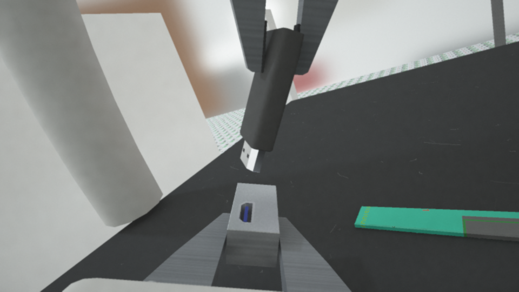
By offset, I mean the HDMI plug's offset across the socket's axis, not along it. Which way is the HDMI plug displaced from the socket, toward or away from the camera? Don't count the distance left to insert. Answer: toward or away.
toward
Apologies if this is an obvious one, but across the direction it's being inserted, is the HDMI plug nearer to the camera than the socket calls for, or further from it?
nearer
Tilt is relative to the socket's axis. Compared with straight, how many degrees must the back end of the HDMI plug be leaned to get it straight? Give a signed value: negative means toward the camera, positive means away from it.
-3.0°
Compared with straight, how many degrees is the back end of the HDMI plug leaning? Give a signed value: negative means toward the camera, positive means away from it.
+3.0°
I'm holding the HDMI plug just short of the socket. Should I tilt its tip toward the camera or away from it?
Away from the camera.
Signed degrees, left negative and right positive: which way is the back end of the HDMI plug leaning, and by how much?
+10.9°
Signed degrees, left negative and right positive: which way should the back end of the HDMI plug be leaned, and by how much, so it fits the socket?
-10.9°
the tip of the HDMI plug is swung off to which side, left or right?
left
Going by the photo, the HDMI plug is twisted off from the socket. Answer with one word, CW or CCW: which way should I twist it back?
CW
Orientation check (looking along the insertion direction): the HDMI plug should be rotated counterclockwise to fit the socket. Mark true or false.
False
